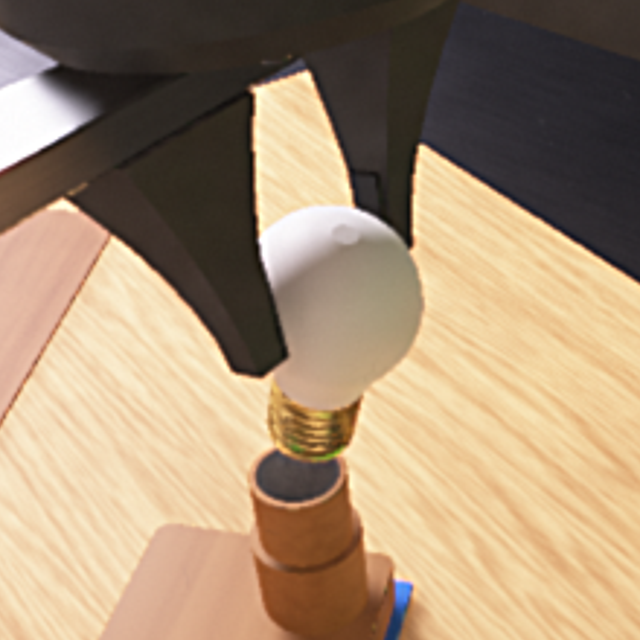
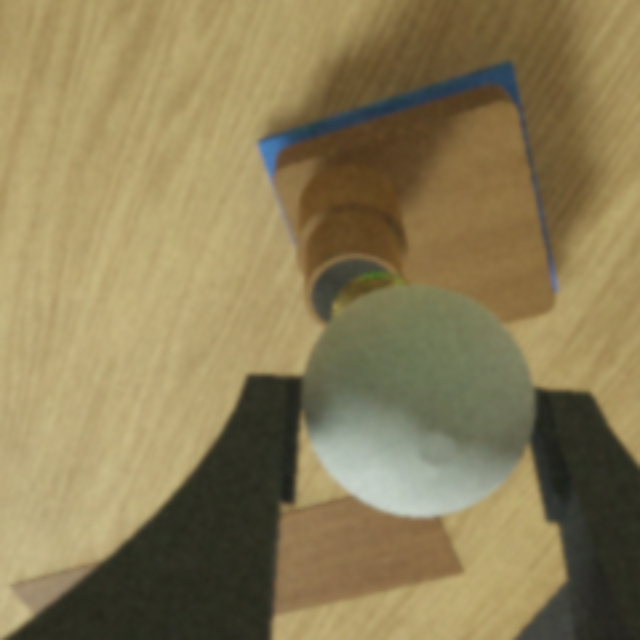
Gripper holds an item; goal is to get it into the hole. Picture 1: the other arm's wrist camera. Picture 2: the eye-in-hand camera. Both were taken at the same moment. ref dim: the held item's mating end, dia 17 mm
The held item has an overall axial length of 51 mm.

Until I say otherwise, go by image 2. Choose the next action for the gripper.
Tilt the item's tail end 5 deg left and 16 deg to the far side, pivoting on its leading end. Move the item 3.9 mm left and 6.9 mm to the far side. Then slide it straight in.
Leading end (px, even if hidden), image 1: (310, 428)
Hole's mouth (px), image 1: (297, 472)
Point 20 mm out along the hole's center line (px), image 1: (286, 399)
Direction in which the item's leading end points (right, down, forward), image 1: [-0.25, 0.52, 0.81]
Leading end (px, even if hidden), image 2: (378, 316)
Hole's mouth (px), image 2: (355, 296)
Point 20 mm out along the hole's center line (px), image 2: (359, 355)
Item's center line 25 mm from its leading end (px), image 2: (401, 367)
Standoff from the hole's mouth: 18.1 mm
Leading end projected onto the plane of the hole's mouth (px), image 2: (372, 265)
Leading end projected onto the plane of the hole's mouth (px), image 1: (319, 494)
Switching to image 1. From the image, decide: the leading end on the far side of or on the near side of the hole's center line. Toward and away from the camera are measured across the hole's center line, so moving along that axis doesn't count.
Near side
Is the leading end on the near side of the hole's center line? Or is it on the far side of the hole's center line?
Near side
